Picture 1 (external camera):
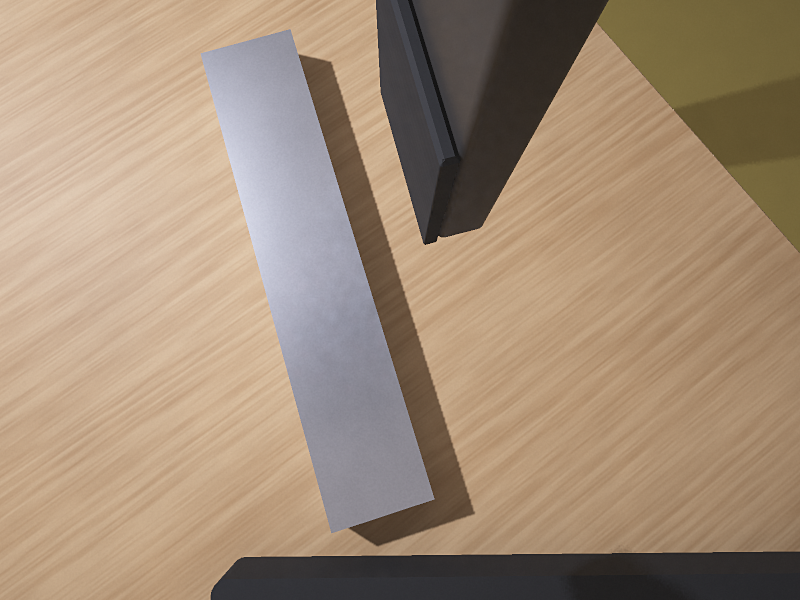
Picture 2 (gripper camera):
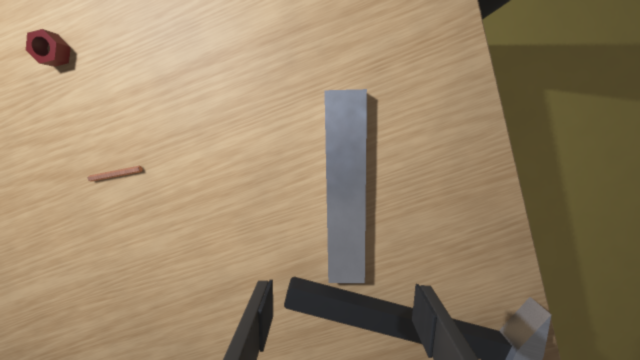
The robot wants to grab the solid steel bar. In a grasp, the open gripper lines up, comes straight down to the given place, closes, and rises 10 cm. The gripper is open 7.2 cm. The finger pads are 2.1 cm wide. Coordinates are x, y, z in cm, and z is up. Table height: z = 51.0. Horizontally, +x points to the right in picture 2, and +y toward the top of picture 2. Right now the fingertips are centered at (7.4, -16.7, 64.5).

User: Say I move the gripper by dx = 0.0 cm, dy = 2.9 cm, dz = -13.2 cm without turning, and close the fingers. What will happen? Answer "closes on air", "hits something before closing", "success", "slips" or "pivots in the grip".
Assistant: success

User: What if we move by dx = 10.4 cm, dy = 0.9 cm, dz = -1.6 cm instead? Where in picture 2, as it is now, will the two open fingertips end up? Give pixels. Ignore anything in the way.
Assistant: (462, 268) and (594, 272)

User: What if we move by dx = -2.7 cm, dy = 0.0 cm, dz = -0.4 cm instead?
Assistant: (224, 291) and (359, 296)

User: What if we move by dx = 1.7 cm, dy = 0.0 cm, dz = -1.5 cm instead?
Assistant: (308, 280) and (435, 284)

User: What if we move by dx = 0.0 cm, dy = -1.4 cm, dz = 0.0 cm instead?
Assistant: (274, 321) and (411, 326)

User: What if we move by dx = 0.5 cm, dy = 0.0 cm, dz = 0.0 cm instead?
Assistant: (282, 297) and (422, 302)

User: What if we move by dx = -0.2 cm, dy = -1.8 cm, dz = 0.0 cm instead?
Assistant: (271, 327) and (407, 332)

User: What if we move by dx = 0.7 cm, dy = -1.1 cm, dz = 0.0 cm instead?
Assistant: (287, 317) and (425, 321)
